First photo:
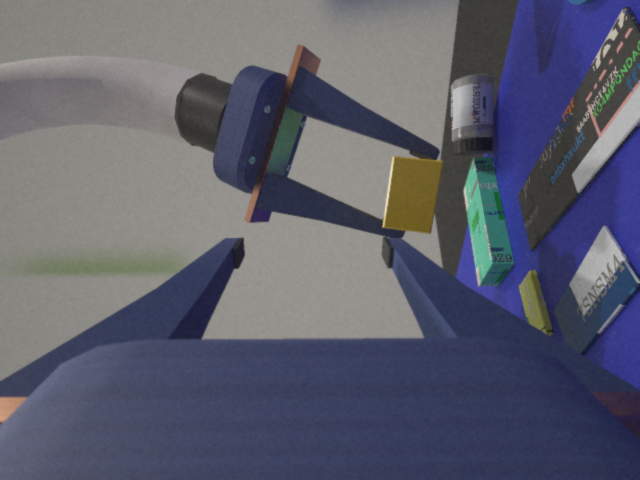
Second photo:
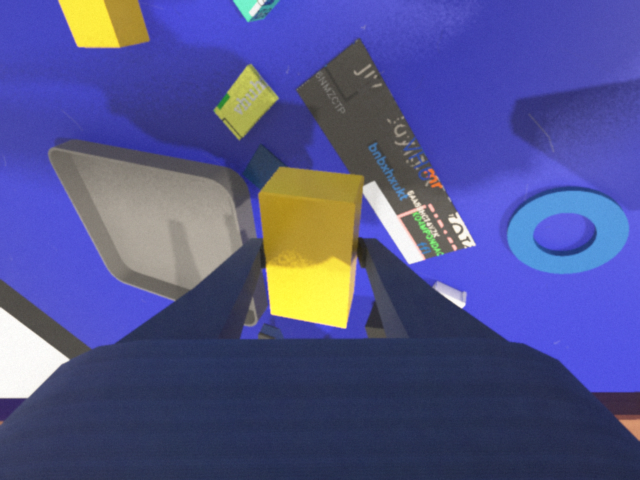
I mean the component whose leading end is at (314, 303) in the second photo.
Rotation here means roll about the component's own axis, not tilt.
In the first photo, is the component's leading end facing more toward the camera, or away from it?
Toward
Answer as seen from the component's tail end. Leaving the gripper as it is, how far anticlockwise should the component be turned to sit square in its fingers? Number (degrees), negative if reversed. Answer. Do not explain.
14
